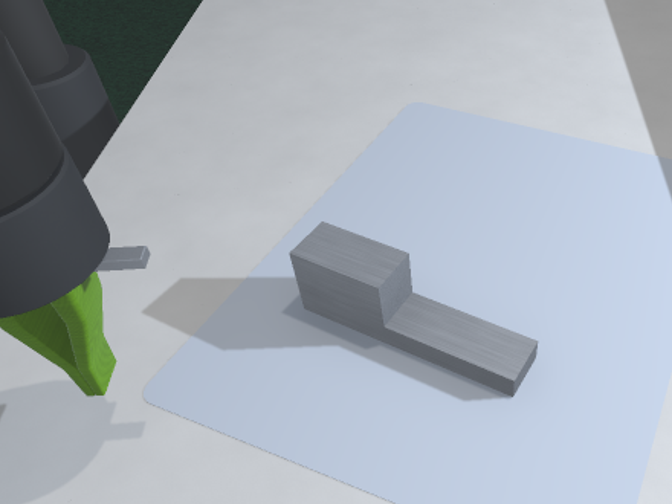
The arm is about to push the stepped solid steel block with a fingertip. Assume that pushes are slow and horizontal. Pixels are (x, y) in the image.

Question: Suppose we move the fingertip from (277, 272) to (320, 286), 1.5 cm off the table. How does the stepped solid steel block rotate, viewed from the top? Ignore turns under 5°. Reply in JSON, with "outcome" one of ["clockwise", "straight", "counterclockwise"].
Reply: {"outcome": "straight"}
